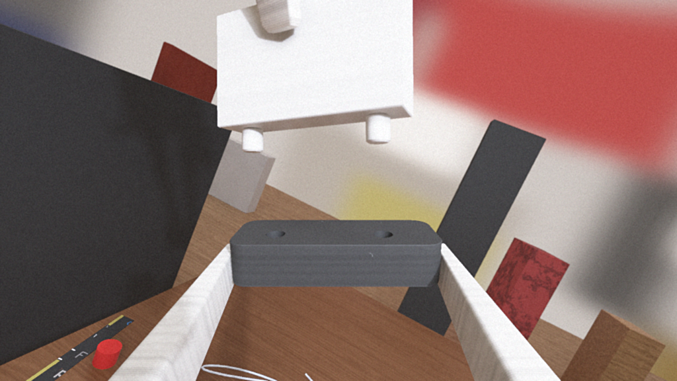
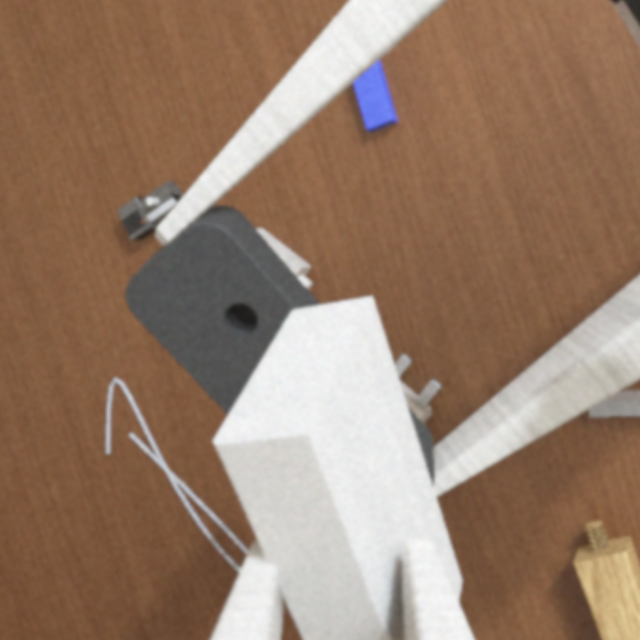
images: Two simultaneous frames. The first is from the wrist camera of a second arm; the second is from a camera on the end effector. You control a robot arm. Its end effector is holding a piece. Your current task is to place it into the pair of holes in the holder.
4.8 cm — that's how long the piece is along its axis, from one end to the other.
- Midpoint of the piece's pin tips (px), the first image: (309, 147)
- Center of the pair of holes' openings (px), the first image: (329, 234)
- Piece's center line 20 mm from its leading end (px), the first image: (309, 87)
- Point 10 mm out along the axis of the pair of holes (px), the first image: (329, 212)
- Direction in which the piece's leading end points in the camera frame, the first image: [0.01, 1.00, -0.01]
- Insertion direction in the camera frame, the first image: [0.00, 0.98, 0.22]
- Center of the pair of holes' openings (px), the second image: (305, 391)
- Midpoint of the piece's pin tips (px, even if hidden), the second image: (392, 429)
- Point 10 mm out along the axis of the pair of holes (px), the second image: (300, 408)
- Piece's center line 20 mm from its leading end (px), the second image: (371, 493)
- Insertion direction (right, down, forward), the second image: [0.07, -0.42, 0.90]
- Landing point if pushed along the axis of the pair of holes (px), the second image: (395, 353)
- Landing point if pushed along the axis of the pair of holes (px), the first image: (312, 257)

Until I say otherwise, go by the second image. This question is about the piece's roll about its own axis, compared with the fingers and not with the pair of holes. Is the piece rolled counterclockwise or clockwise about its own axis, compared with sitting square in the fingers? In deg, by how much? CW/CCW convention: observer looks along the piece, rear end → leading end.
17° counterclockwise

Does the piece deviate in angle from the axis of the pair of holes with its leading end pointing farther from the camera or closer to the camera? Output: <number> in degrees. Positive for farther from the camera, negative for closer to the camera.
-10

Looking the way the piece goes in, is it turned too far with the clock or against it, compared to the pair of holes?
With it

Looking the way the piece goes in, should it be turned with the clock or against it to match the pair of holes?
Against it

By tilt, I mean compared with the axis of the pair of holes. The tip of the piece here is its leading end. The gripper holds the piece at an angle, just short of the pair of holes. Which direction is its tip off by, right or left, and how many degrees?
Right, 9 degrees

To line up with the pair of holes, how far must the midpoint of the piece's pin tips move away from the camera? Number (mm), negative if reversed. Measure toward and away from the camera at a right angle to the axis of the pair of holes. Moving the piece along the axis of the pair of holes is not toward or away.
13

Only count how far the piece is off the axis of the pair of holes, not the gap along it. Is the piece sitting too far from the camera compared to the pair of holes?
No
